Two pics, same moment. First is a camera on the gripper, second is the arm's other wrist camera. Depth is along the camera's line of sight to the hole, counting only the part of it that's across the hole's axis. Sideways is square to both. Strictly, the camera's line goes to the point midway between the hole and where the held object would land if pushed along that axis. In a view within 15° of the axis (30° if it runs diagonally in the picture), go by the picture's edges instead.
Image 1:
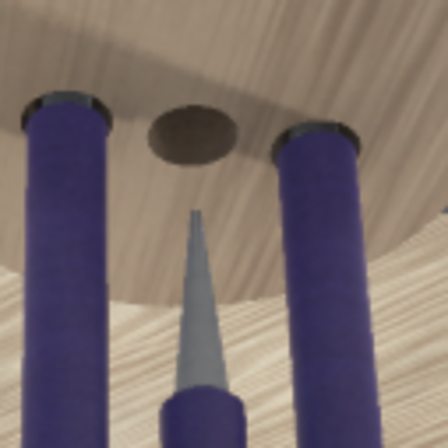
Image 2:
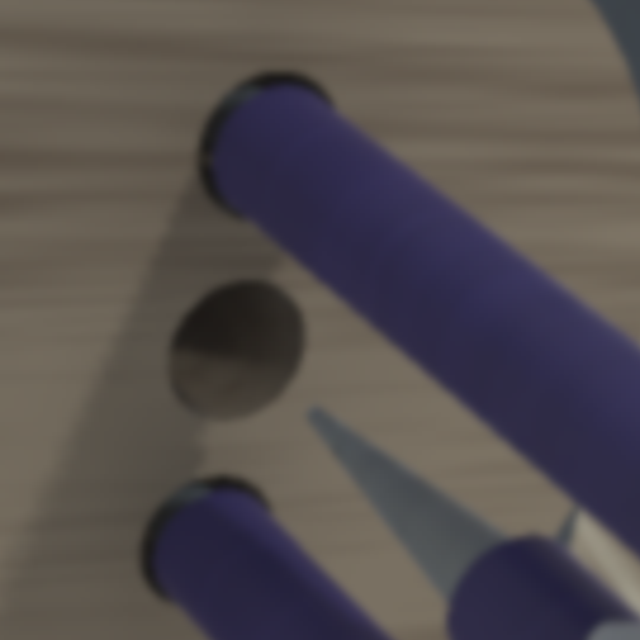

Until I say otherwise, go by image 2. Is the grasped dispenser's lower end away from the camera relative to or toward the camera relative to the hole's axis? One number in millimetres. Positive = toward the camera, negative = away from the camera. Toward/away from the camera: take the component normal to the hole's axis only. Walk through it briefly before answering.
Image 2: tip at [314, 414], hole at [237, 351]
Image 1: tip at [195, 212], hole at [192, 136]
Let g be the gap along the axis, d the offset away from image 2's camera, and s the offset downward in image 2
s ≈ -0.4 mm
In image 2 it looks 6.2 mm out along the axis: 0.59 g + 0.81 d = 6.2
In image 1 it looks 0.0 mm across the axis (right is positive): -0.81 d - 0.59 s = 0.0
Solving: g = 10.1 mm, d = 0.3 mm
=> -0.3
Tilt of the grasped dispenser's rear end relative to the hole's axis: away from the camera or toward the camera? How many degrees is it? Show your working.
If it were straight, the grasped dispenser would be seen about 38° from end-on
It's seen about 38° from end-on
Its rear end leans 38 - 38 = 0°
=> 0°
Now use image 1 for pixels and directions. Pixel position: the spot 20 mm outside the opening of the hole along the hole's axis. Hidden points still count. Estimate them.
[198, 283]
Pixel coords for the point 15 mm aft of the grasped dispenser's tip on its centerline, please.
[199, 327]
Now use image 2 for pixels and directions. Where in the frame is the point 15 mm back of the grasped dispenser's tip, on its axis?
[427, 521]
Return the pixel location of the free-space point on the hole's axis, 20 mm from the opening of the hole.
[379, 485]
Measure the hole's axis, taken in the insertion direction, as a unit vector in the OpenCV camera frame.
[-0.48, -0.50, 0.72]
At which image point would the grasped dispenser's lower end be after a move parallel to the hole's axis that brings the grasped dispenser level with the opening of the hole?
[244, 349]
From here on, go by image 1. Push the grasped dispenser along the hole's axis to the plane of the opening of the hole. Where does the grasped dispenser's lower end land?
[192, 139]
